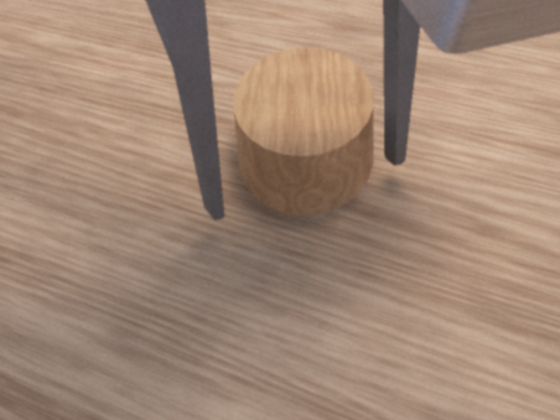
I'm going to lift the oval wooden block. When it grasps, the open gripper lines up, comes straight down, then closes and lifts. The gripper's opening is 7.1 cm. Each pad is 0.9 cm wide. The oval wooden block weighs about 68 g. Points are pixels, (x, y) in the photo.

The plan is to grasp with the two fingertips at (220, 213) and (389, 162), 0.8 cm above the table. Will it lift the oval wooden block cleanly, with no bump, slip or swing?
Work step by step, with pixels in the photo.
Way in: clear.
The fingers overlap it by 1.7 cm from their tips.
They meet a corner or a slope.
That's too steep for friction to hold.
Answer: No
